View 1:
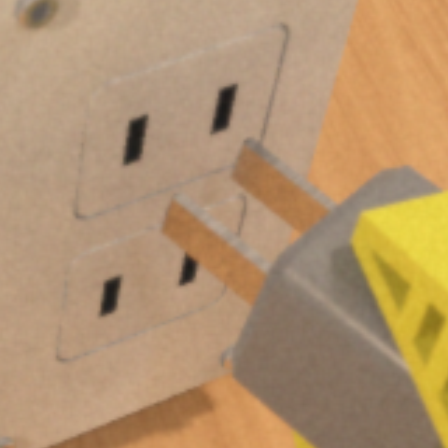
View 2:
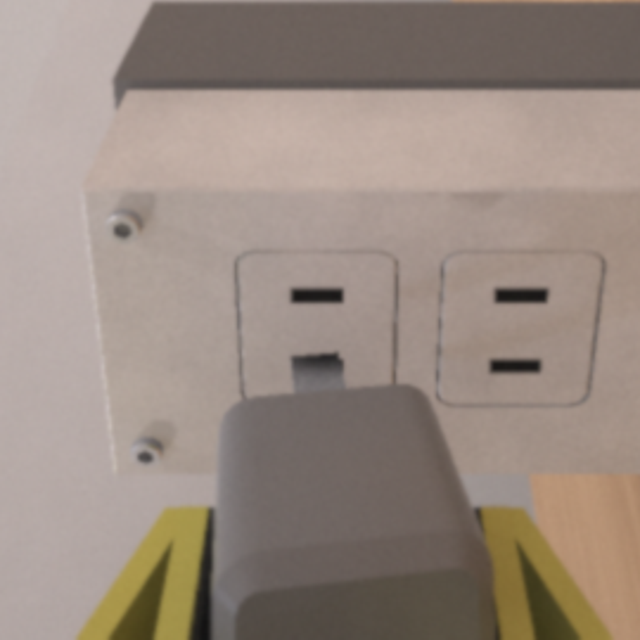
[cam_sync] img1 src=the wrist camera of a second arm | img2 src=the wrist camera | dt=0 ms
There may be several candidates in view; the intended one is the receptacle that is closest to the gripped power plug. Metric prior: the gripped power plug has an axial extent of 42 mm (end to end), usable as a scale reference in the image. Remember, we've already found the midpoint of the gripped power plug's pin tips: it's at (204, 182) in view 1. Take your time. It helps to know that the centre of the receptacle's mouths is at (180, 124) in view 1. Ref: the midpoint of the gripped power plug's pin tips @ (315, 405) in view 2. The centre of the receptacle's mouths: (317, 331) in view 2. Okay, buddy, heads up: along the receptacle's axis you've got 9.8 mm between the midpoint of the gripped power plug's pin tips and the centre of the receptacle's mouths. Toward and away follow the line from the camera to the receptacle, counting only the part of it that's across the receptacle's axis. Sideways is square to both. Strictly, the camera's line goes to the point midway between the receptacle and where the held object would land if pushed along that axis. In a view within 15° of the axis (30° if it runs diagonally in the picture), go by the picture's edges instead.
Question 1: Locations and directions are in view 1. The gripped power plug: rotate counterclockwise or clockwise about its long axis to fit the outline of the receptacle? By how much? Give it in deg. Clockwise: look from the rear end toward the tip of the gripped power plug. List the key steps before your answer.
Across its tip, its midline runs from (164, 213) to (242, 153)
Matched to the receptacle, that would run from (164, 213) to (242, 153)
So it's rolled about 0°
Answer: 0 degrees

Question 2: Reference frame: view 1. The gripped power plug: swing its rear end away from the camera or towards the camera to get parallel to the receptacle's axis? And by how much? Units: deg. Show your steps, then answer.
If it were straight, the gripped power plug would be seen about 57° from end-on
It's seen about 73° from end-on
Its rear end leans 73 - 57 = 16° away from the camera, so its tip points towards the camera
Answer: Towards, 16 degrees

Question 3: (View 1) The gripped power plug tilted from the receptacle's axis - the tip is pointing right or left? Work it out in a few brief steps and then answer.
Tip at (204, 182)
20 mm back along its center line: (337, 288)
If it were straight, that would be at (303, 298)
The difference has a component of 31.2 px right
At about 9.21 px/mm, that's 31.2 / 9.21 = 3.4 mm
Its rear end leans asin(3.4 / 20) = 10° that way, so its tip points left
Answer: Left

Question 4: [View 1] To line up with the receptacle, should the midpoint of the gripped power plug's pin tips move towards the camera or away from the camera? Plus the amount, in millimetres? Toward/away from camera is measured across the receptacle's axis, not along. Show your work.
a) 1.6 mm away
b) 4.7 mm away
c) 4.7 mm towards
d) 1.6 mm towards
View 1: tip at (204, 182), receptacle at (180, 124)
View 2: tip at (315, 405), receptacle at (317, 331)
Let g be the gap along the axis, d the offset away from view 1's camera, and s the offset to the right in view 1
s ≈ -2.3 mm
In view 1 it looks 7.0 mm out along the axis: 0.82 g + 0.58 d = 7.0
In view 2 it looks 8.8 mm out along the axis: 0.7 g - 0.44 d - 0.57 s = 8.8
Solving: g = 9.7 mm, d = -1.6 mm
Answer: a
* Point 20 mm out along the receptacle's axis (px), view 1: (274, 232)
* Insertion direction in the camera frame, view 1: [-0.44, -0.70, 0.56]
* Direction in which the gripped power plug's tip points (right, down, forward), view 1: [-0.68, -0.64, 0.36]
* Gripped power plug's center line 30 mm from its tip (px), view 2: (342, 583)
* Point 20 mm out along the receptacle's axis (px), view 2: (312, 459)
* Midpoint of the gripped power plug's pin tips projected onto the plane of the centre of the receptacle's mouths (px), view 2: (317, 347)
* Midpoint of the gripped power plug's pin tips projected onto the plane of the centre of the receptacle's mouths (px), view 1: (159, 131)

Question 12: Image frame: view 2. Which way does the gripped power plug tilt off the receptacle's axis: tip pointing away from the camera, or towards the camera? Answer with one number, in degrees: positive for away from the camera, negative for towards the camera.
18

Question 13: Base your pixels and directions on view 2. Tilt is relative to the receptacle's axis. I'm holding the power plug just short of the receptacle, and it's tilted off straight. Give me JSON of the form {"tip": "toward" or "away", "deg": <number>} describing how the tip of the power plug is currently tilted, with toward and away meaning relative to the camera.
{"tip": "away", "deg": 18}
